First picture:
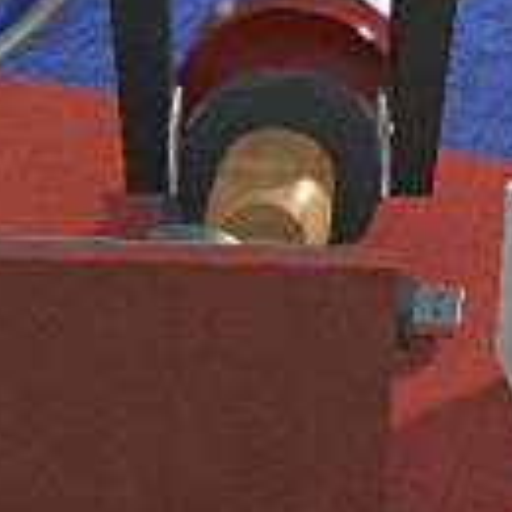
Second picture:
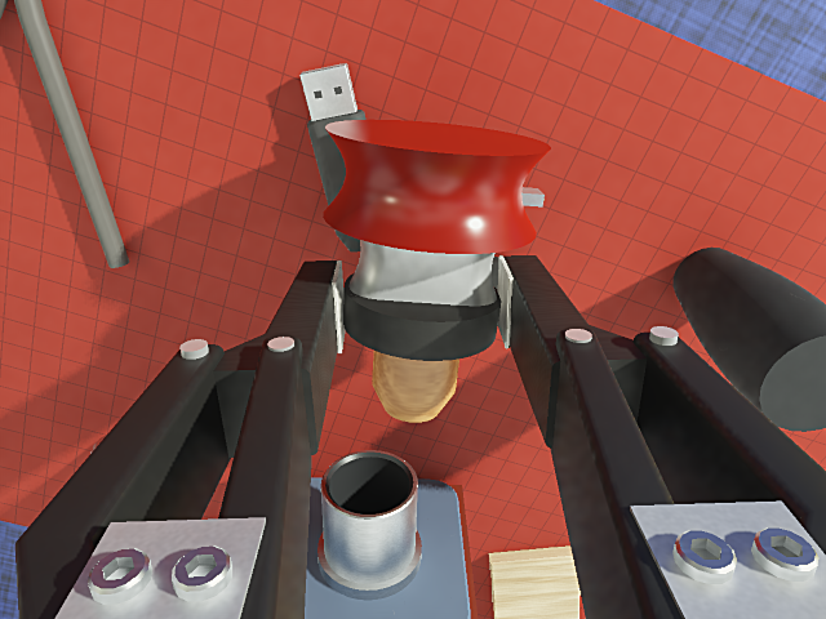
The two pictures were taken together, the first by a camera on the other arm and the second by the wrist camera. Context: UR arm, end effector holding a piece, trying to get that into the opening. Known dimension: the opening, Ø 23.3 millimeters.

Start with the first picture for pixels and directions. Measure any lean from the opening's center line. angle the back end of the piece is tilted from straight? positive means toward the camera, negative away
-3.8°
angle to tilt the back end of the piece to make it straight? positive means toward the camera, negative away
+3.8°
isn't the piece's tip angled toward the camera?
yes
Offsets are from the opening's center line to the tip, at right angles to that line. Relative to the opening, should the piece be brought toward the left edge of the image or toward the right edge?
It should be brought toward the left edge.
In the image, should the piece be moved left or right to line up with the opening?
Left
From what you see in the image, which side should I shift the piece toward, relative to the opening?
The left
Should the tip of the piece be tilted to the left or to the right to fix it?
The tip should be tilted to the right.
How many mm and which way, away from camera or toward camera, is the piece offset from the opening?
2.2 mm away from the camera.
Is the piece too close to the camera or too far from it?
Too far
